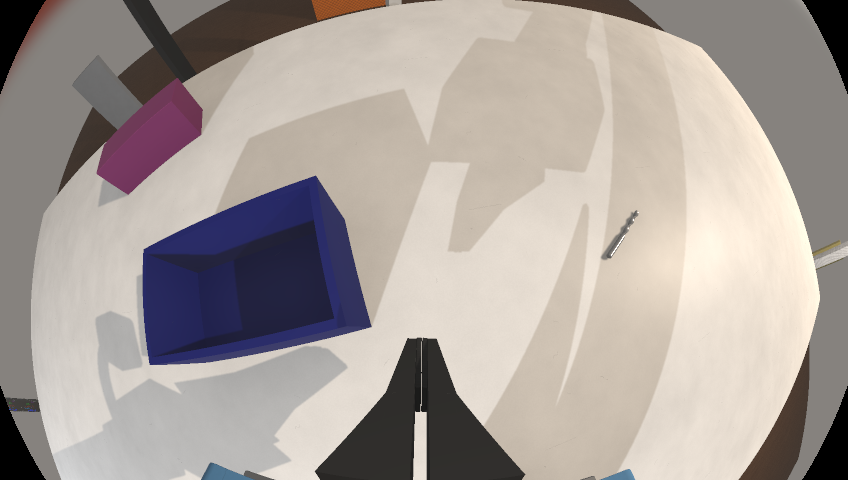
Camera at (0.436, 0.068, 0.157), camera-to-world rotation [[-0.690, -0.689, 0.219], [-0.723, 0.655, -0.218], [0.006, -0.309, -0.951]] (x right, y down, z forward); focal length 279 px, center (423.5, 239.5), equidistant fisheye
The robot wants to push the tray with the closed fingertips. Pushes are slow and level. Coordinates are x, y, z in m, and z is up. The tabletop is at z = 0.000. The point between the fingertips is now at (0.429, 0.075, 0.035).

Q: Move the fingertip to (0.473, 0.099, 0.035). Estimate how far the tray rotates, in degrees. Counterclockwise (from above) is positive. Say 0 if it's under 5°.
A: 0

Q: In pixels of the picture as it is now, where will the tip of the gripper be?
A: (316, 312)

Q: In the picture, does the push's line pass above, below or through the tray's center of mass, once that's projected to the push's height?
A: Through it

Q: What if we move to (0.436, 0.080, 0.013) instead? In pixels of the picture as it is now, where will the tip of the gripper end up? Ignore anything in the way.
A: (404, 343)

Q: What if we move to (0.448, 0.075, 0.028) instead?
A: (393, 319)

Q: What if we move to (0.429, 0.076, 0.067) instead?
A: (419, 360)

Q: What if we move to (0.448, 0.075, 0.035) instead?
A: (391, 318)
